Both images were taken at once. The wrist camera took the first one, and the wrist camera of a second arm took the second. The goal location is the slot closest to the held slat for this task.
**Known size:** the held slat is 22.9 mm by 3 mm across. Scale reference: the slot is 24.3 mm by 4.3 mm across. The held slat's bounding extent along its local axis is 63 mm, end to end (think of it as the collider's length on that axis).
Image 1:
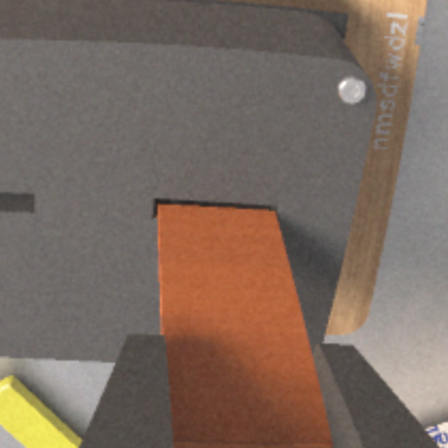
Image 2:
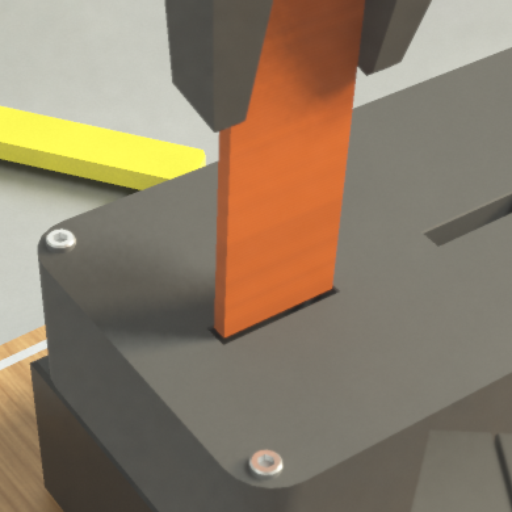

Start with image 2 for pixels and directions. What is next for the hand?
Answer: It's lined up and straight, so slide it straight in.
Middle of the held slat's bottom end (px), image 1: [216, 213]
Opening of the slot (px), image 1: [216, 212]
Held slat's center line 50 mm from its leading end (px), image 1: [241, 386]
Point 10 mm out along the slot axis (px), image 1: [219, 239]
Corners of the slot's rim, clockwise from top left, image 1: [154, 199], [278, 207], [275, 225], [153, 218]
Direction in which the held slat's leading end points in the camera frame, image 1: [0.03, -0.65, 0.76]
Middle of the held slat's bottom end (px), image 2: [274, 308]
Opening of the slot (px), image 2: [274, 309]
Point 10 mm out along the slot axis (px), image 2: [277, 265]
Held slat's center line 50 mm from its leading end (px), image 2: [292, 49]
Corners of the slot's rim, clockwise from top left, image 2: [208, 328], [322, 277], [337, 291], [223, 343]
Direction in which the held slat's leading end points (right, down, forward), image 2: [-0.05, 0.65, 0.76]
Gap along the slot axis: 0.2 mm
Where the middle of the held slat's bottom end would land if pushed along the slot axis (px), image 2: [274, 309]
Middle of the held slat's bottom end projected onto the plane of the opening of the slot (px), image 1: [216, 212]
